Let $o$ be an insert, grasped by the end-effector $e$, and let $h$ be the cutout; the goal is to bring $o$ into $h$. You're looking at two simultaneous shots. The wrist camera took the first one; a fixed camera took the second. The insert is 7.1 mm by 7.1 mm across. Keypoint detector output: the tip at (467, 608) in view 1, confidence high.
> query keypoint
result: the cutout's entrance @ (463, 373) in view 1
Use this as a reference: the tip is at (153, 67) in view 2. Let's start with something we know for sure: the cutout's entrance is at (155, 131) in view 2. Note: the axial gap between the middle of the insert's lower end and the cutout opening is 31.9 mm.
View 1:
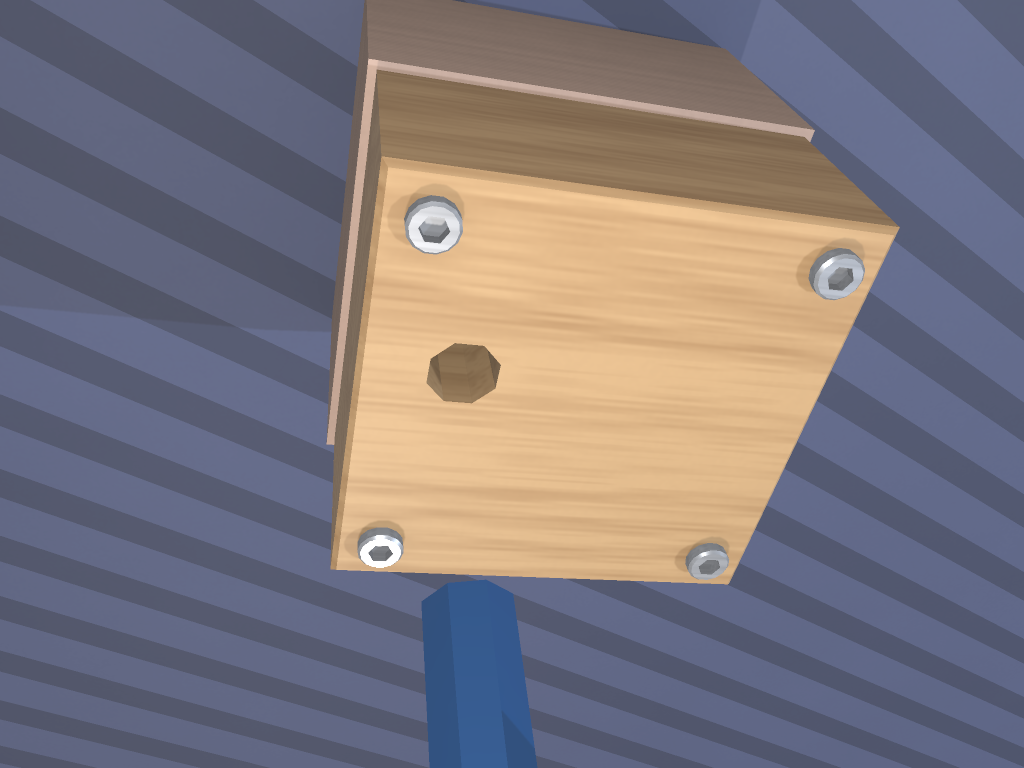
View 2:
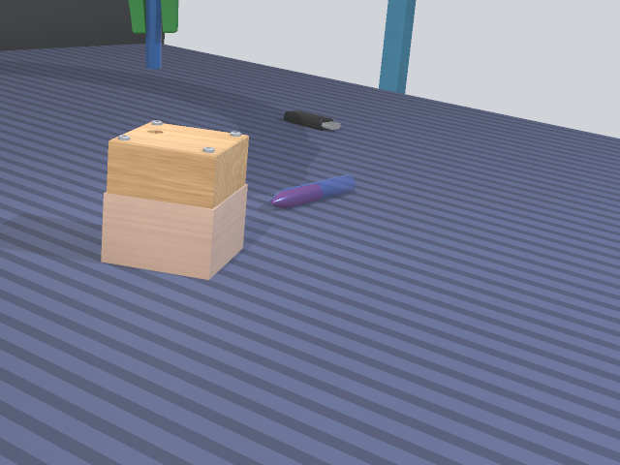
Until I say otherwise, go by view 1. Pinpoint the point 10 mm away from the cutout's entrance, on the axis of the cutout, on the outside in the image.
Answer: (473, 433)
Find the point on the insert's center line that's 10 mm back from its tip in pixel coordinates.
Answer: (479, 729)
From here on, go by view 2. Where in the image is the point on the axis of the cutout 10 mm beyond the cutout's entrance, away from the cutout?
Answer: (156, 111)
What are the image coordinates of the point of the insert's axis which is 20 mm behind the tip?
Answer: (153, 26)
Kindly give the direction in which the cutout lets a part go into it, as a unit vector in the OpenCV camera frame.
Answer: [-0.09, 0.95, 0.28]
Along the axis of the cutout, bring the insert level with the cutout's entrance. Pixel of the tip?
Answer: (150, 131)
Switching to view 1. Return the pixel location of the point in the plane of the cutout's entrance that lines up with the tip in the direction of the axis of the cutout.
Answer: (438, 373)
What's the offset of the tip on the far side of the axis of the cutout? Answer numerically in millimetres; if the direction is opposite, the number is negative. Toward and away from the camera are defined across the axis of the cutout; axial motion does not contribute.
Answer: -0.5
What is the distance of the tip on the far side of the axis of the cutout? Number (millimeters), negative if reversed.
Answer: -0.5
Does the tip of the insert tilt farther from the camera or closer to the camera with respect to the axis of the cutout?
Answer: Closer
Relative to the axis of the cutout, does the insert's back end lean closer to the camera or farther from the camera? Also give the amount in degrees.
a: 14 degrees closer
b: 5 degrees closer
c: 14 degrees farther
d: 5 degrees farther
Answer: d
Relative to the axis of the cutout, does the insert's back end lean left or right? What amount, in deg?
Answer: 2 degrees left
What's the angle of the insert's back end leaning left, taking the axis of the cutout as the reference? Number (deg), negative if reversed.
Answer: 2
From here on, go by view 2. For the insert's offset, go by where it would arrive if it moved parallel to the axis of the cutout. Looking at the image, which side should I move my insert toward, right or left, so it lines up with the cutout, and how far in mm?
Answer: Right, 2.5 mm
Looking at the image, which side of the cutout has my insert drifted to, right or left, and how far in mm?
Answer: Left, 2.5 mm
